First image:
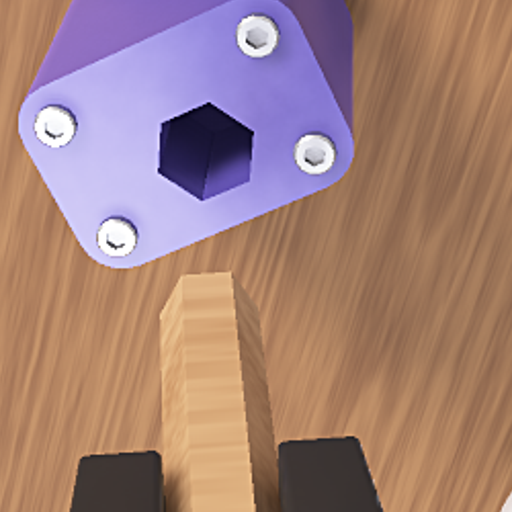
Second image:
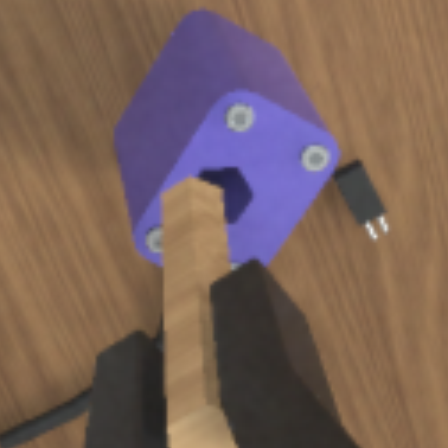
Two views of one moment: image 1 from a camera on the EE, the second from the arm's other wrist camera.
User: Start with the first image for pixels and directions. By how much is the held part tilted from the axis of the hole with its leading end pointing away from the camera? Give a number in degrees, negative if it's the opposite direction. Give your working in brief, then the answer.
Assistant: Leading end at (209, 311)
30 mm back along its center line: (218, 438)
If it were straight, that would be at (189, 433)
The difference has a component of 1.1 px farther from the camera
At about 7.56 px/mm, that's 1.1 / 7.56 = 0.1 mm
Its tail end leans asin(0.1 / 30) = 0° that way
Final answer: 0
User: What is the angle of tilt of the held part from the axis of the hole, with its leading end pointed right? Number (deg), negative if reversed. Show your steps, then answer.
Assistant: Leading end at (209, 311)
30 mm back along its center line: (218, 438)
If it were straight, that would be at (189, 433)
The difference has a component of 29.0 px right
At about 8.88 px/mm, that's 29.0 / 8.88 = 3.3 mm
Its tail end leans asin(3.3 / 30) = 6° that way, so its leading end points left
Final answer: -6
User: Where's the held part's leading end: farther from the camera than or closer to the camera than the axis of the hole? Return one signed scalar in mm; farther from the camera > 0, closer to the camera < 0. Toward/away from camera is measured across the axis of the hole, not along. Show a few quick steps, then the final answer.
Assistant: The first image: leading end at (209, 311), hole at (205, 152)
The second image: leading end at (192, 206), hole at (219, 196)
Let g be the gap along the axis, d the offset away from the first image's camera, and s the offset to the right in the first image
s ≈ 4.1 mm
In the first image it looks 19.7 mm out along the axis: 0.38 g + 0.92 d - 0.02 s = 19.7
In the second image it looks 0.1 mm out along the axis: 0.46 g - 0.88 d + 0.07 s = 0.1
Solving: g = 22.8 mm, d = 12.1 mm
Final answer: 12.1
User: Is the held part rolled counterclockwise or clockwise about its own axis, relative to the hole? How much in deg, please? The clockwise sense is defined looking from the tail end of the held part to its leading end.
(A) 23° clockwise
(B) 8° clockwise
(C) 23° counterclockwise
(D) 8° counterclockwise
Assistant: A
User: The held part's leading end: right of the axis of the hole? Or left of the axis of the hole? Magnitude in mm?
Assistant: right, 4.1 mm
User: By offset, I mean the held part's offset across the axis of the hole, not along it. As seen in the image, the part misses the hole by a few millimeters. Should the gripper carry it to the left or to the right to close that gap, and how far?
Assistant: To the left, 4.1 mm
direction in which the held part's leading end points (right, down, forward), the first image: [-0.04, -0.49, 0.87]
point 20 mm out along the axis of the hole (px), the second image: (235, 243)
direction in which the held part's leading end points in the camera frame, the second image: [-0.04, -0.49, 0.87]
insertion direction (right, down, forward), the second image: [-0.14, -0.46, 0.88]
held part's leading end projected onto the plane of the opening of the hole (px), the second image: (176, 155)
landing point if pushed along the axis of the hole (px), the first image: (220, 237)
